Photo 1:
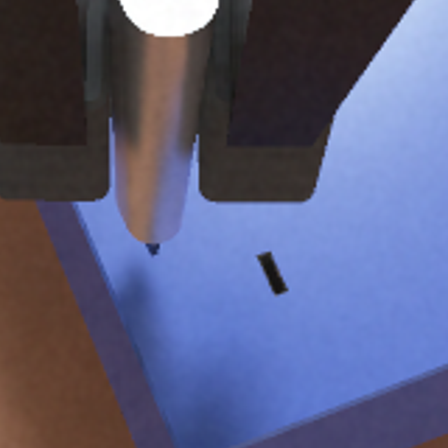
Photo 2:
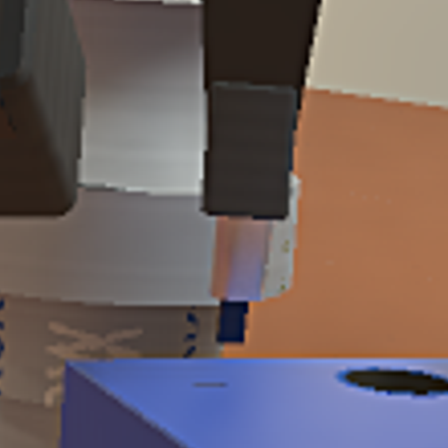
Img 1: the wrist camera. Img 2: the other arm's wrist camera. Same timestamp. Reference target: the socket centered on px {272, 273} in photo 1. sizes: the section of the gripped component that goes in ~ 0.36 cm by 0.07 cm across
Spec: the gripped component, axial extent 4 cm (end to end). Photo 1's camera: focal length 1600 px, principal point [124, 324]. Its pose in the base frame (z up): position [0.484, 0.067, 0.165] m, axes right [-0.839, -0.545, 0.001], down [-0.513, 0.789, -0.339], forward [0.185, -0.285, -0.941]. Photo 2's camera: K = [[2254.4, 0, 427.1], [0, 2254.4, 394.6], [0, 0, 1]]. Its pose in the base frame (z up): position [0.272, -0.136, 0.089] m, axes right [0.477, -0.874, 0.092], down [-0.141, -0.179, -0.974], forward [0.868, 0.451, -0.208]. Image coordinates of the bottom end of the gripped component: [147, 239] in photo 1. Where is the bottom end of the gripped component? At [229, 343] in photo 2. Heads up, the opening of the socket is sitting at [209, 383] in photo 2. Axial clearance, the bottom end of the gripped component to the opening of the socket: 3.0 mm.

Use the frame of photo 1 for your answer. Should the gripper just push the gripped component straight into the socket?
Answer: Not yet. Swing the gripped component's tail end 3 deg towards the camera, pivoting on its bottom. Move the gripped component 11.7 mm right and 0.5 mm towards the camera. Then push it straight in.
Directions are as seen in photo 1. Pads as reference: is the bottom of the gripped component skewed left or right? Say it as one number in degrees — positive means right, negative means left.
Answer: -1
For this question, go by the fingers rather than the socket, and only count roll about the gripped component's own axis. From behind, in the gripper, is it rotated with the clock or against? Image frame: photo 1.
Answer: against
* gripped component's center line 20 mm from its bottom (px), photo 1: [153, 128]
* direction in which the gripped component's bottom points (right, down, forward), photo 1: [-0.01, 0.39, 0.92]
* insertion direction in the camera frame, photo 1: [0.00, 0.34, 0.94]
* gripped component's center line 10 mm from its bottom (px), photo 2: [239, 267]
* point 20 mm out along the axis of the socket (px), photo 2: [221, 224]
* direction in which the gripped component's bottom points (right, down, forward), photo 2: [-0.14, 0.97, 0.21]
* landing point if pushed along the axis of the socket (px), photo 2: [227, 365]
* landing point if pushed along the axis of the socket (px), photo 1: [146, 251]
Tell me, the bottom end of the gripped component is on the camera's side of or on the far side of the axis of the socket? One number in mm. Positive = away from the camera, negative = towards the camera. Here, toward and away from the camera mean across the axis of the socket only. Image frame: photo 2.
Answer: 11.5
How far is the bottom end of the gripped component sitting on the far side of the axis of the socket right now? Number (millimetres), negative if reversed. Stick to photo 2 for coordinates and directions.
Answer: 11.5
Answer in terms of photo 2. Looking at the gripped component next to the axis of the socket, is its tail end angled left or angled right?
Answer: right
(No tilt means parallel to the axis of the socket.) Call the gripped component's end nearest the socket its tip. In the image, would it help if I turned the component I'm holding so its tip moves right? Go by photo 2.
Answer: Yes
